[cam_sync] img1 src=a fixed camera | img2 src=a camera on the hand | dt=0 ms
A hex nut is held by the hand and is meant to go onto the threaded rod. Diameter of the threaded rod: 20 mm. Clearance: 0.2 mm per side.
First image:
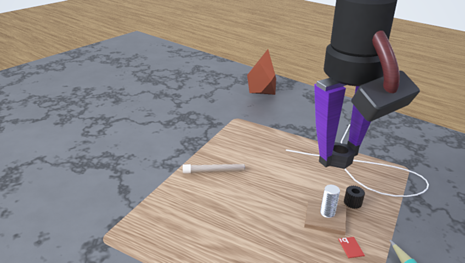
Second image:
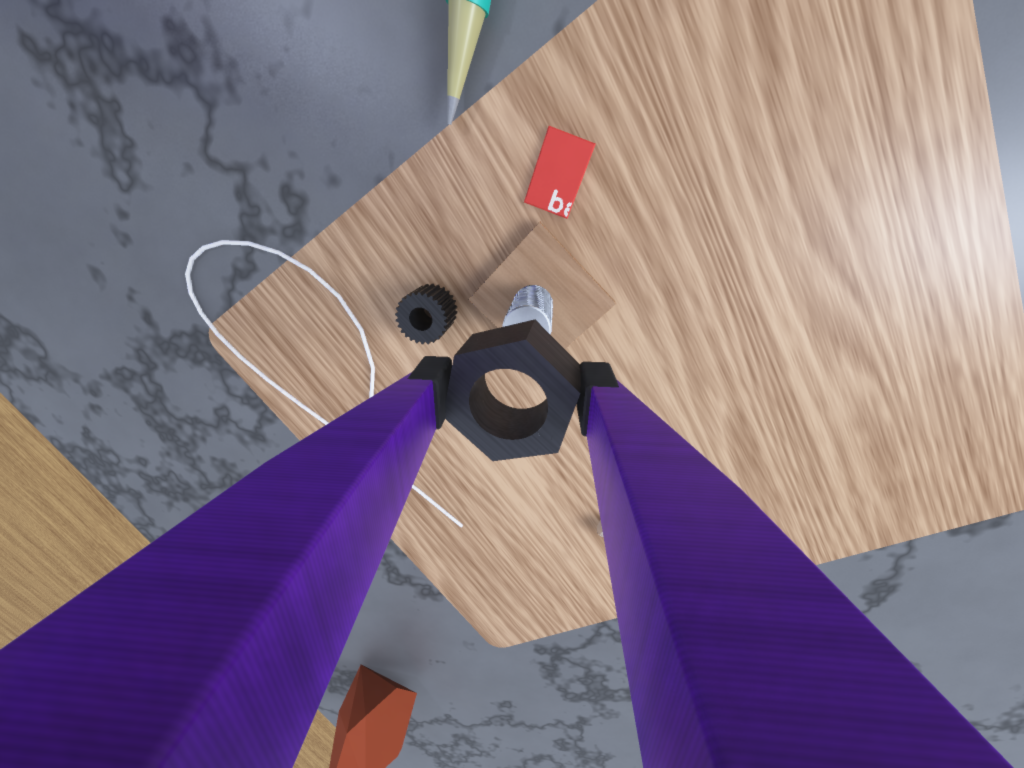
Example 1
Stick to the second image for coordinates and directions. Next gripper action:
Tilt the hex nut's rear end 4 degrees to the right, pivoting on its leading end. Move the hex nut 1.6 mm to the left. Then push it straight on.
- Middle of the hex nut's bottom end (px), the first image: (337, 160)
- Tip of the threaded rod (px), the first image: (332, 189)
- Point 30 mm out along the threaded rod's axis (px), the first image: (336, 170)
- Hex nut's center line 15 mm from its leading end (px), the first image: (339, 150)
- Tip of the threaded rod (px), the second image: (526, 329)
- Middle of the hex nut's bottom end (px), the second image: (518, 377)
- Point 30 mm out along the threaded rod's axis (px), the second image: (518, 357)
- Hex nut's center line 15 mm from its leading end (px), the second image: (509, 402)
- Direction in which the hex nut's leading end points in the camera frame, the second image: [0.19, -0.43, 0.88]
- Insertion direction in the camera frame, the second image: [0.13, -0.43, 0.90]
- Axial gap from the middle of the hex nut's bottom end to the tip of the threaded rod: 45.3 mm
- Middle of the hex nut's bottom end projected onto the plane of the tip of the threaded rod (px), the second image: (530, 331)
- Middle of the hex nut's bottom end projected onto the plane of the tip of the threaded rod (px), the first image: (331, 189)
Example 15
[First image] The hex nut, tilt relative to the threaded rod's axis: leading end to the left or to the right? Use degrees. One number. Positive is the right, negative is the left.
-2
